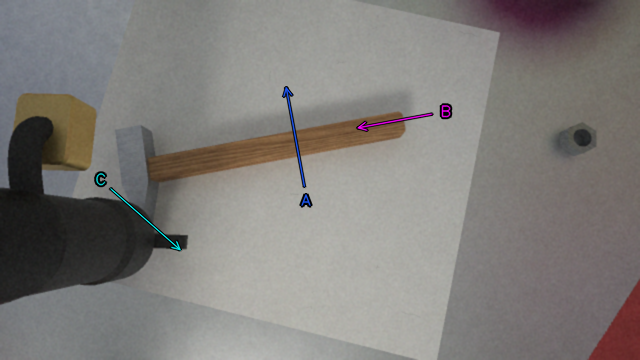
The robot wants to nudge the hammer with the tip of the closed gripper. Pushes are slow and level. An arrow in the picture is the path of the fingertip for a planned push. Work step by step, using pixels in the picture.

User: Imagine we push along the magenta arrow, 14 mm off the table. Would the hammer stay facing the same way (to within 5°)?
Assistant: Center of mass: [159, 165]
Path: [431, 114] to [358, 127]
The line of the push goes through the center of mass.
That leaves almost no lever to turn it.
Answer: Yes.
